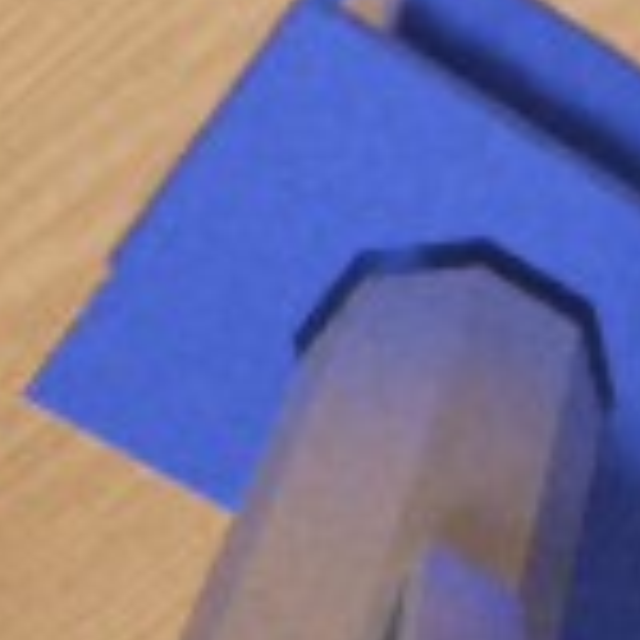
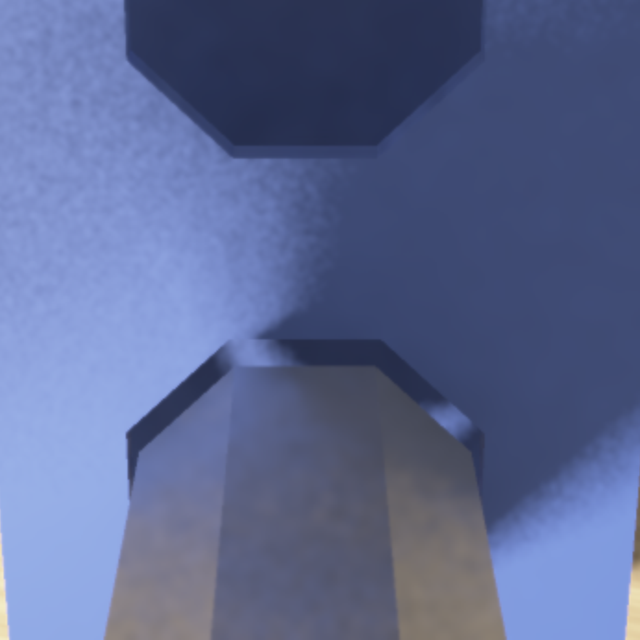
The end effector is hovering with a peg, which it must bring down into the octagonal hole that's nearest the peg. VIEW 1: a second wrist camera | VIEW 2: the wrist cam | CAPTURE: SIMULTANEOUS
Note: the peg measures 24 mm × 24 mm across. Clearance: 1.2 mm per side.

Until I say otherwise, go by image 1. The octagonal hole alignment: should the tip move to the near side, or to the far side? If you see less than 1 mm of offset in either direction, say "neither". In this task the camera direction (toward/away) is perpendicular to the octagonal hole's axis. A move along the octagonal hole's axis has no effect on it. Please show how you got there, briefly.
Image 1: tip at (455, 382), octagonal hole at (455, 373)
Image 2: tip at (305, 502), octagonal hole at (305, 496)
Let g be the gap along the axis, d the offset away from image 1's camera, and s the offset to the right in image 1
s ≈ 0.2 mm
In image 1 it looks 0.7 mm out along the axis: 0.61 g + 0.79 d = 0.7
In image 2 it looks 0.4 mm out along the axis: 0.56 g - 0.27 d - 0.78 s = 0.4
Solving: g = 1.0 mm, d = 0.1 mm
So: neither
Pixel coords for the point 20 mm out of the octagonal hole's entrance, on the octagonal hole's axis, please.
(406, 529)
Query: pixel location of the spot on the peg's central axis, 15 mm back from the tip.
(419, 498)
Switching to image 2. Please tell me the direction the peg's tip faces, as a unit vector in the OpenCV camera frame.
[0.00, -0.33, 0.94]
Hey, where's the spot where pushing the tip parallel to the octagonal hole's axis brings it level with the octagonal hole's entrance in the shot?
(305, 493)
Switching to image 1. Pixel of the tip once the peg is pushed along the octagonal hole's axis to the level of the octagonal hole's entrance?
(458, 374)
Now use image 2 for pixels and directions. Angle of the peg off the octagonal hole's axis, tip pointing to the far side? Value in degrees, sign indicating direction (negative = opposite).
0
